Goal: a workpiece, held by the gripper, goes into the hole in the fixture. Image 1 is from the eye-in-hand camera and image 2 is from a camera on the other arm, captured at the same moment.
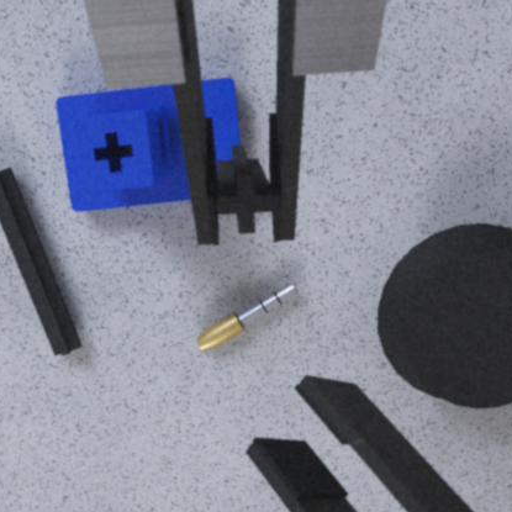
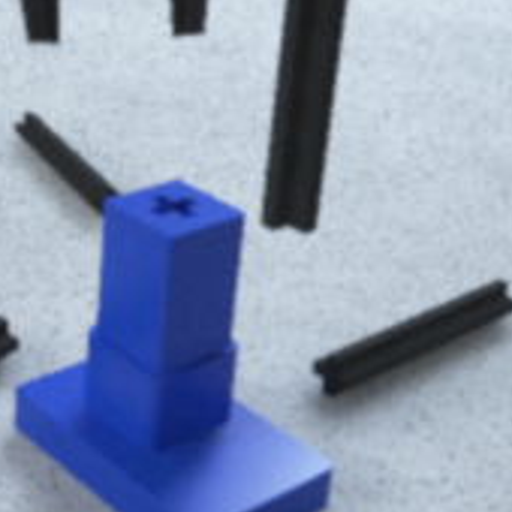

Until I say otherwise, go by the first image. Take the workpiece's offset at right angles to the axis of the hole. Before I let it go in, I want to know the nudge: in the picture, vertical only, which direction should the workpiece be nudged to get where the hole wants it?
Up

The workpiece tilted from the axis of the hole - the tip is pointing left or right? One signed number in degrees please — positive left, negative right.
1

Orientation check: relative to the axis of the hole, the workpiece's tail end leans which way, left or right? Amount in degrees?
1° right

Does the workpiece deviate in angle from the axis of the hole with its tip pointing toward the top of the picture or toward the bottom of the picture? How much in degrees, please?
1° up

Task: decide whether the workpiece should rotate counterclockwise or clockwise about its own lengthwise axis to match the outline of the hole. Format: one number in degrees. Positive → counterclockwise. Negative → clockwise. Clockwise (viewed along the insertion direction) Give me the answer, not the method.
3
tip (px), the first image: (238, 165)
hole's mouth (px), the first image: (113, 152)
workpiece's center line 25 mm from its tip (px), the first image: (239, 173)
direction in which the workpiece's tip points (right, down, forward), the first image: [0.04, -0.30, 0.95]
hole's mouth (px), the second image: (174, 206)
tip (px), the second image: (288, 220)
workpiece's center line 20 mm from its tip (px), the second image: (298, 136)
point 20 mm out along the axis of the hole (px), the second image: (181, 132)
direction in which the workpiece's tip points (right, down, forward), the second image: [-0.02, 0.91, 0.42]
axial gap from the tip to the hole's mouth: 15.2 mm
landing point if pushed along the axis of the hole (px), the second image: (280, 282)
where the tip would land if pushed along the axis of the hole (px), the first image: (238, 161)
